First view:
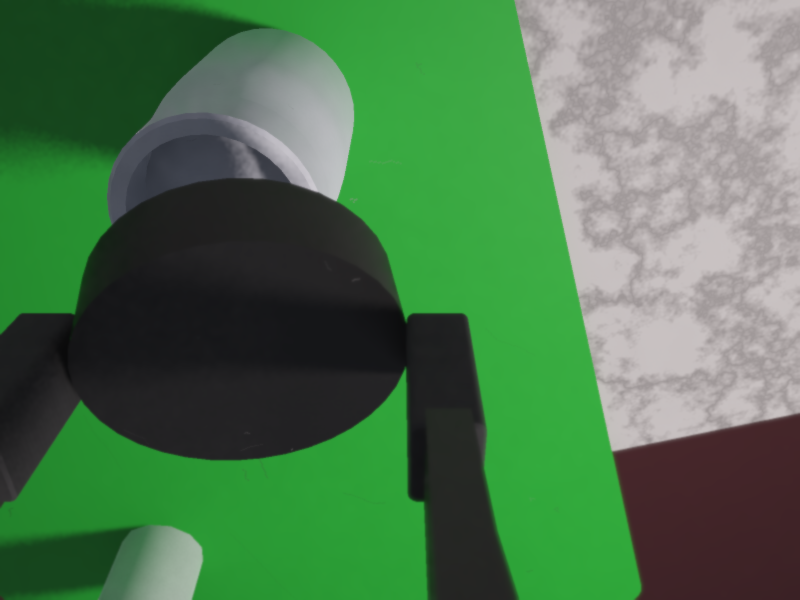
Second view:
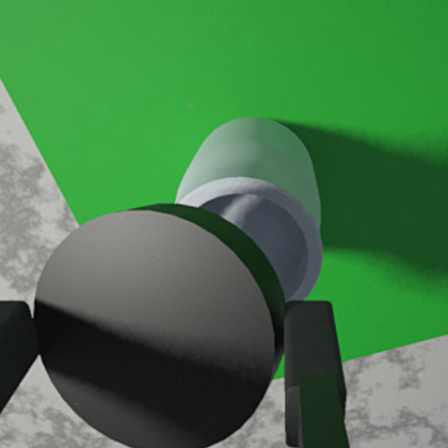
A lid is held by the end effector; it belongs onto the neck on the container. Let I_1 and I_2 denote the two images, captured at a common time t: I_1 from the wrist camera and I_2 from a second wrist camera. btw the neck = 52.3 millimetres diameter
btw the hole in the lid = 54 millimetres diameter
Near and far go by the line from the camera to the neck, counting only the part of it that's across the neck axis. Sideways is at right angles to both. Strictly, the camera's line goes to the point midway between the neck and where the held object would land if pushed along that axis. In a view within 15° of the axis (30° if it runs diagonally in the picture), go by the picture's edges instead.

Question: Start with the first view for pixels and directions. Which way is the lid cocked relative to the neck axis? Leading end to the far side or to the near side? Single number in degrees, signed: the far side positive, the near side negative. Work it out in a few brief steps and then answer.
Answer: Leading end at (245, 302)
10 mm back along its center line: (247, 340)
If it were straight, that would be at (235, 331)
The difference has a component of 4.6 px to the far side
At about 4.38 px/mm, that's 4.6 / 4.38 = 1.1 mm
Its back end leans asin(1.1 / 10) = 6° that way, so its leading end points to the near side
So: -6
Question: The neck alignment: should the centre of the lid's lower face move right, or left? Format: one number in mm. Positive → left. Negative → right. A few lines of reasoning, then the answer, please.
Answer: Leading end at (245, 302), neck at (215, 220)
Gap along the axis ≈ 37.0 mm
Pushed straight on, it lands at (275, 221)
Its miss has a component of 54.4 px right
Scale that way ≈ 4.26 px/mm
Offset = 54.4 / 4.26 = 12.8 mm
So: +12.8
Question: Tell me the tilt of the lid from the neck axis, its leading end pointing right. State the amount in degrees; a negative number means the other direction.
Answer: -16
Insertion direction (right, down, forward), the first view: [0.00, -0.53, 0.85]
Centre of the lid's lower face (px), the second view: (176, 317)
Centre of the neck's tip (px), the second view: (241, 258)
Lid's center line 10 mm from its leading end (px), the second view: (160, 329)
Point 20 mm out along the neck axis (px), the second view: (237, 287)
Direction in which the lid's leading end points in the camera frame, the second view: [0.19, -0.25, 0.95]
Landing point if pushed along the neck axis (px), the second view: (196, 257)
